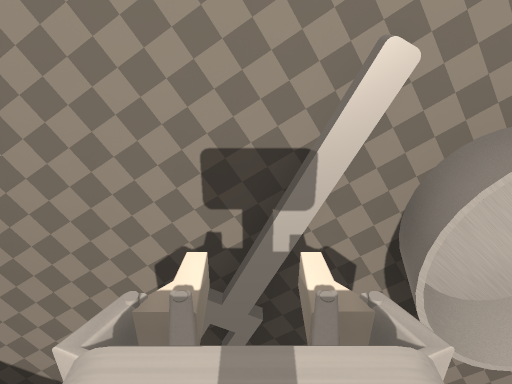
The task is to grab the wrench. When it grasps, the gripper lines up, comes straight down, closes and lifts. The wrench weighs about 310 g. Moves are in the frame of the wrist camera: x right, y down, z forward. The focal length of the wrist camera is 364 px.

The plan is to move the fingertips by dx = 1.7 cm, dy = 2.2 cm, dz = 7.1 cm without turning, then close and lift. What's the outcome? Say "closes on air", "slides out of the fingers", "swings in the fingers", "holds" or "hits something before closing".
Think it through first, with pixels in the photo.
Open fingertips: (253, 281) and (313, 281)
Their height above the table: 0.5 cm
Way in: a finger hits the wrench at (253, 276).
Answer: hits something before closing
